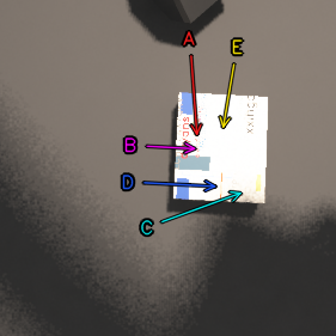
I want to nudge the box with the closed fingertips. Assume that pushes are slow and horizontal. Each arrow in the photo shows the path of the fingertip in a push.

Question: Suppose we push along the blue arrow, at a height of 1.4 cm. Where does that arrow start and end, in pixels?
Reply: From (143, 182) to (214, 186)

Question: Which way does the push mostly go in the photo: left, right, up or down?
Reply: right

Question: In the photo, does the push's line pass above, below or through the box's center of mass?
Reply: Below it

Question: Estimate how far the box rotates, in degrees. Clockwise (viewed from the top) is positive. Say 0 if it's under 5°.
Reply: -35
